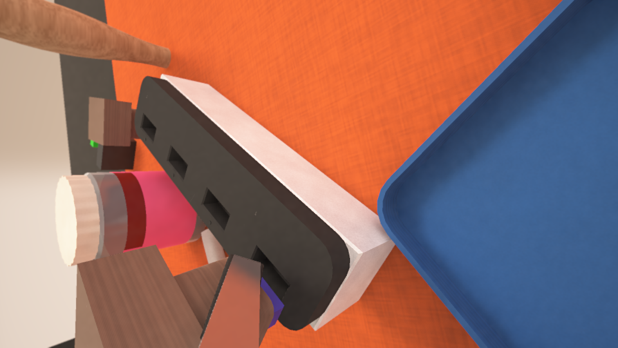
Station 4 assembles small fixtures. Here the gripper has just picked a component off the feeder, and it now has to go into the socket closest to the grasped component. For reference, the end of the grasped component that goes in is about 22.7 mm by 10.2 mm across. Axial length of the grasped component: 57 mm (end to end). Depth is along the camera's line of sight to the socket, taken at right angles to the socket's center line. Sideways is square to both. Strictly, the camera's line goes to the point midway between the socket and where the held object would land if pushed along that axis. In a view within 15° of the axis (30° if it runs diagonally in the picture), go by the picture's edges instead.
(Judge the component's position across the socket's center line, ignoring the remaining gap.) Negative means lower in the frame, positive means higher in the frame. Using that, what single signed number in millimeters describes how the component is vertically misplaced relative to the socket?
-6.5 mm
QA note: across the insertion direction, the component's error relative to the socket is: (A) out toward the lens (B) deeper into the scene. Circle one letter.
A
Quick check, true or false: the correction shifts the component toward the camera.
False
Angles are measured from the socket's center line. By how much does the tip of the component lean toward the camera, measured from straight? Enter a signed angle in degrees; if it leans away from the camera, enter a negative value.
4°
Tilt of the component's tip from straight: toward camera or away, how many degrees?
Toward, 4°
